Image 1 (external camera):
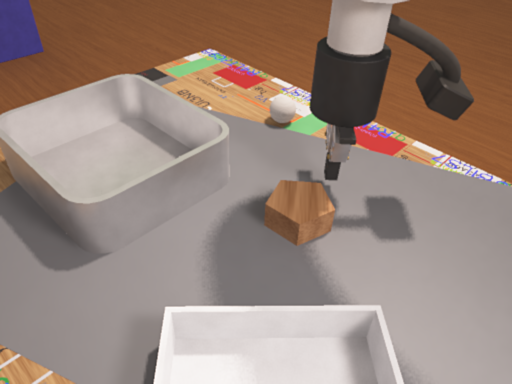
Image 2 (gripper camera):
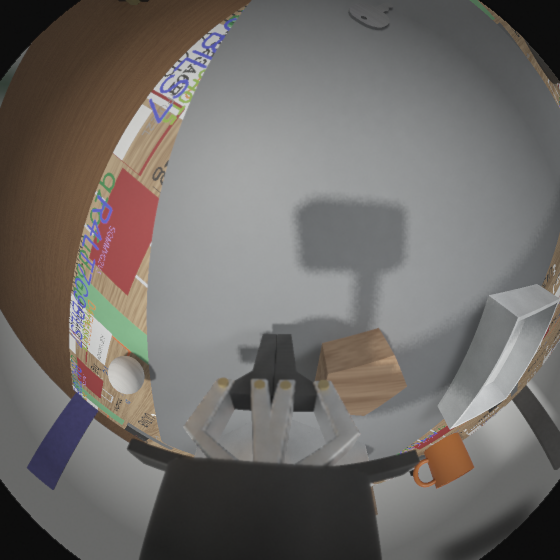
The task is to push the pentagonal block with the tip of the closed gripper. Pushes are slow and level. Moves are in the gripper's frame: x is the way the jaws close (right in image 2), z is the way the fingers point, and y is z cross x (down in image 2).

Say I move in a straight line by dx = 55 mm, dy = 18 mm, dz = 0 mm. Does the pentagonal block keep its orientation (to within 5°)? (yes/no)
no
